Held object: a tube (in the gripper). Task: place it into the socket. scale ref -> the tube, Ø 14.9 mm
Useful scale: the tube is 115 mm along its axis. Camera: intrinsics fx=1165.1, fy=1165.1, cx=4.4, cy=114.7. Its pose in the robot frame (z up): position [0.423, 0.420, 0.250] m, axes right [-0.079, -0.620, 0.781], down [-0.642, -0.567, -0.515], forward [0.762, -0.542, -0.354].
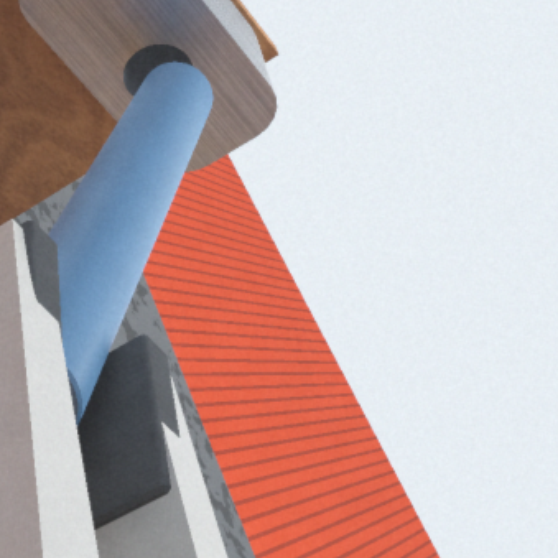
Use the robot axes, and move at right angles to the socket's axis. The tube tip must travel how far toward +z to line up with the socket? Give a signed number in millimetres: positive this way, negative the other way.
-3.1
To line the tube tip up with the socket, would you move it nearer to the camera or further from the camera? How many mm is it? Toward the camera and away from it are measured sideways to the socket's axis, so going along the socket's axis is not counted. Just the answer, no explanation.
Further, 1.2 mm
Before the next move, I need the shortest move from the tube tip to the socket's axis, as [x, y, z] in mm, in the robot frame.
[0.0, 0.1, -3.1]
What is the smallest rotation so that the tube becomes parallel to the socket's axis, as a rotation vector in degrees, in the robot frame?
[1, 5, 20]
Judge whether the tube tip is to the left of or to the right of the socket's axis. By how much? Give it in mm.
Right, 2.9 mm
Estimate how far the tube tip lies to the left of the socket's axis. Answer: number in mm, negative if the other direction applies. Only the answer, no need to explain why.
-2.9
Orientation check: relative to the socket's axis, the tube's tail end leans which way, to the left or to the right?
Left
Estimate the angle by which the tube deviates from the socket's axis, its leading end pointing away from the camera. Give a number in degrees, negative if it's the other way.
17
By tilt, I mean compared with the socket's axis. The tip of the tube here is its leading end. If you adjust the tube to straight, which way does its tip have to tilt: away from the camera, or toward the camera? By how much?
Toward the camera, 17 degrees
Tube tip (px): (176,96)
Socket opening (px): (158,74)
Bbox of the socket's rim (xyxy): [123, 44, 193, 104]
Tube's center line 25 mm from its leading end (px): (155,138)
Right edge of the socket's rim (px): (193,67)
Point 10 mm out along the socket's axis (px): (162,99)
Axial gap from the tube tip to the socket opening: 11.7 mm
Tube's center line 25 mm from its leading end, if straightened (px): (190,167)
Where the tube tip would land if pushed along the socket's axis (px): (170,67)
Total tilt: 21°
